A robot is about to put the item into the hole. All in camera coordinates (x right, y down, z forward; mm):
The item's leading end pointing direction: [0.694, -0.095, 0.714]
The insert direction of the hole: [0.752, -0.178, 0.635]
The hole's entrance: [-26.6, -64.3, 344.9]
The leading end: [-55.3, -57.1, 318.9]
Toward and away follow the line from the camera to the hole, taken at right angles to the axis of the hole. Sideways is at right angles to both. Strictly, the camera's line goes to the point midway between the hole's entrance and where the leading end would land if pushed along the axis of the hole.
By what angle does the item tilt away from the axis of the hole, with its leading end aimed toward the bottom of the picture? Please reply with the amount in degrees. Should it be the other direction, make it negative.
5
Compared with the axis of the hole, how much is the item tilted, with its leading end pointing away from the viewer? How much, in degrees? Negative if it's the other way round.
5
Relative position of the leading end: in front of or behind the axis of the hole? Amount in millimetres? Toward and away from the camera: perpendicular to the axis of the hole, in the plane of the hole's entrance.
1.3 mm in front
